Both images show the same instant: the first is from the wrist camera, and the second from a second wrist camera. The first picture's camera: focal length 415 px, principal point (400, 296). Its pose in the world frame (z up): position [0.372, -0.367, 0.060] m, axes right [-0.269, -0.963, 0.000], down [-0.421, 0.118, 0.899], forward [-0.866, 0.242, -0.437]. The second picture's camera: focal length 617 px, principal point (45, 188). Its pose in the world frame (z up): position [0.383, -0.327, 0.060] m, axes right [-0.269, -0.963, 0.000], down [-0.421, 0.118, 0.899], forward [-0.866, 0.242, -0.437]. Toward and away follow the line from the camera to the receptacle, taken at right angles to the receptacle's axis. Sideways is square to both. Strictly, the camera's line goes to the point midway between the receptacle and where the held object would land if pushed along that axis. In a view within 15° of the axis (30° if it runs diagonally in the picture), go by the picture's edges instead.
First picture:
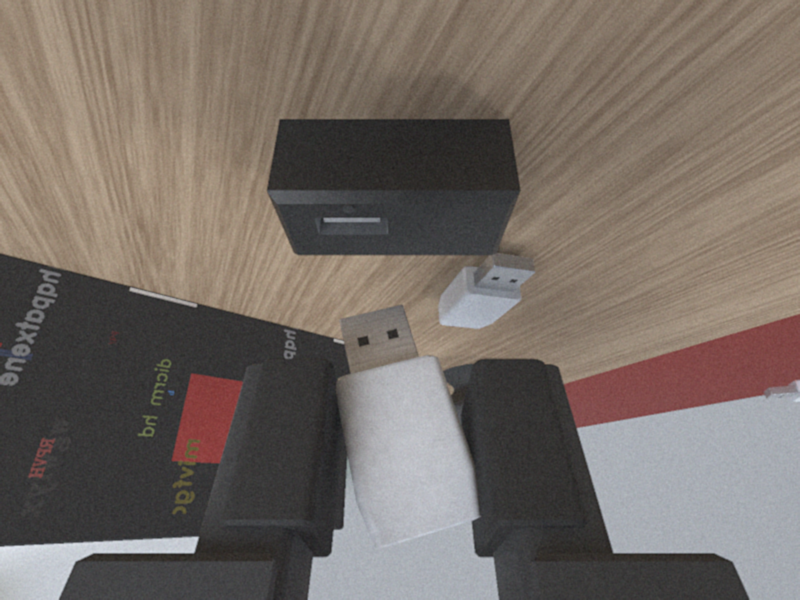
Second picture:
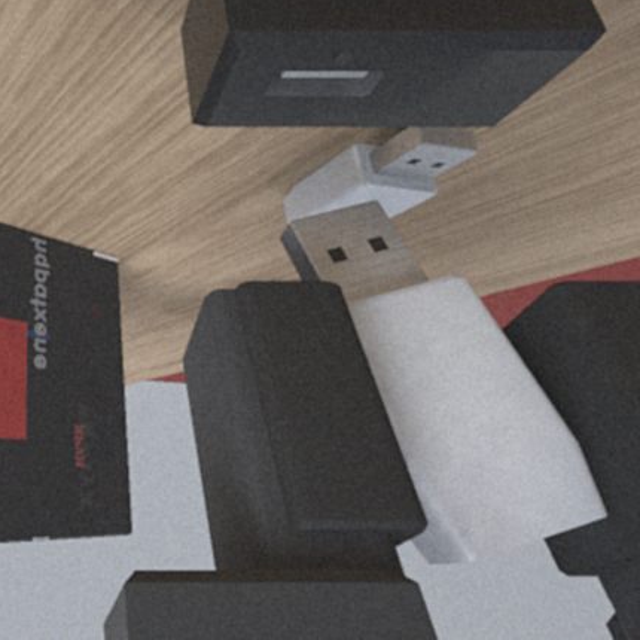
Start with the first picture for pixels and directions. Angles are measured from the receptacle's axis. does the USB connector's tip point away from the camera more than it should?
yes
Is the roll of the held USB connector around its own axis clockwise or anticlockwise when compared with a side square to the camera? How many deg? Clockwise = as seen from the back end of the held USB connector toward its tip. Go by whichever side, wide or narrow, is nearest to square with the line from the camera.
Clockwise, 3°
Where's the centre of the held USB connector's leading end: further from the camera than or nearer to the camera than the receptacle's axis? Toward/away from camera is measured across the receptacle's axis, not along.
Further
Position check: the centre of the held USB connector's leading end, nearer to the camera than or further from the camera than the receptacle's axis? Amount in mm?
Further, 11.7 mm
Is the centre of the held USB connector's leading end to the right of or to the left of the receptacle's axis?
Right
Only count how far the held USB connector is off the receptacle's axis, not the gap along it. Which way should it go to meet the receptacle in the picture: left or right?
Left
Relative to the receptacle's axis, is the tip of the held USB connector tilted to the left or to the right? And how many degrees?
Left, 14°
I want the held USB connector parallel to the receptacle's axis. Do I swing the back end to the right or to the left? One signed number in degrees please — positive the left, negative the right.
+14
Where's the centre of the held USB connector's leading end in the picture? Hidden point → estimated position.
(371, 316)
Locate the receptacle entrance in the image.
(352, 226)
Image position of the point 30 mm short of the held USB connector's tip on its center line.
(415, 484)
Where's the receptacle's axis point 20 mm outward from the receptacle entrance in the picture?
(345, 334)
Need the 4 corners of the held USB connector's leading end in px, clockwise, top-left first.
(338, 318), (402, 303), (403, 315), (342, 329)
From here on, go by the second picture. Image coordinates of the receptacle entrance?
(323, 84)
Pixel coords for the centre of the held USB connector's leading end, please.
(327, 218)
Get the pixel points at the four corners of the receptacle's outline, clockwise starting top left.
(277, 71), (386, 71), (366, 96), (263, 96)
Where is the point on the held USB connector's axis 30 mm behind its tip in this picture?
(473, 468)
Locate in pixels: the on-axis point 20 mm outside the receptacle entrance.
(361, 245)
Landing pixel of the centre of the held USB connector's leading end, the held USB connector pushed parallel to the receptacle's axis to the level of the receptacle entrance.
(309, 137)
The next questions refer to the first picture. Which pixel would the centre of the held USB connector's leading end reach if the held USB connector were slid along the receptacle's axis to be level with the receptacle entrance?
(373, 262)
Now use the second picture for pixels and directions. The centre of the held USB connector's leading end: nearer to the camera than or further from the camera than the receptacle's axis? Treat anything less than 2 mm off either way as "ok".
Further
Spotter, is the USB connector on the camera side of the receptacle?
No
